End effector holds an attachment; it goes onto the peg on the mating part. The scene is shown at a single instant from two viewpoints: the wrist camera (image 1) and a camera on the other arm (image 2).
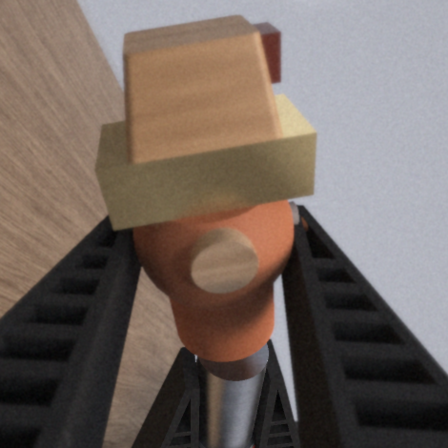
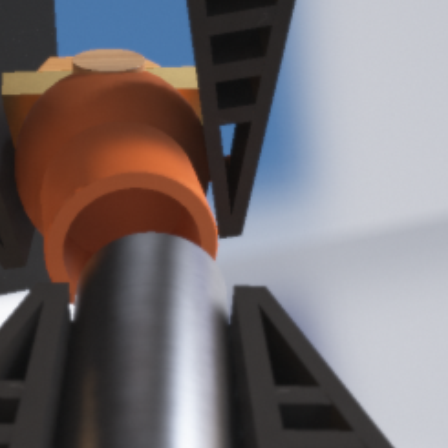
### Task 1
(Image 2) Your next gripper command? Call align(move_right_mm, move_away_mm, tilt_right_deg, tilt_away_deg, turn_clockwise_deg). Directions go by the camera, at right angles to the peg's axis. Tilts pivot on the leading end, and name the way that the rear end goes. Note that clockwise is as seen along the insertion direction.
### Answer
align(3.0, -0.4, 8, -2, 0)
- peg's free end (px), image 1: [232, 349]
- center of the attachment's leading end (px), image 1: [225, 320]
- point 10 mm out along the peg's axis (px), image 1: [235, 327]
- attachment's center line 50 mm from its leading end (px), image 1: [203, 161]
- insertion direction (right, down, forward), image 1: [-0.02, 0.78, 0.62]
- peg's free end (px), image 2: [151, 297]
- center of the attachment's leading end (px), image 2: [132, 251]
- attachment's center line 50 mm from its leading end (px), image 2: [104, 131]
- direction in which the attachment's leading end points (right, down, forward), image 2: [0.12, 0.60, -0.79]
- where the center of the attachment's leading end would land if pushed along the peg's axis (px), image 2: [129, 299]
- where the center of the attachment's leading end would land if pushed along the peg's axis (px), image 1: [222, 349]

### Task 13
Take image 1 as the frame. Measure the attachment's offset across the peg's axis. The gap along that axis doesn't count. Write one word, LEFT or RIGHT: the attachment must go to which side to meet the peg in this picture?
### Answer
RIGHT
